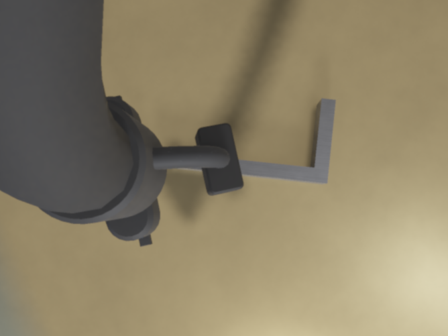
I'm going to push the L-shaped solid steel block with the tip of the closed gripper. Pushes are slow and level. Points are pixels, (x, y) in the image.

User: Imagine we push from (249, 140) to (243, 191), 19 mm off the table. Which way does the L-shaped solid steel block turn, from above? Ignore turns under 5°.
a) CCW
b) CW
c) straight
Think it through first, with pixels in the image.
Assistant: In the image, it goes mostly down.
The center of mass is at (269, 158).
The push's line passes left of the center of mass.
Pushing down, left of the center of mass, turns it counterclockwise.
Answer: a
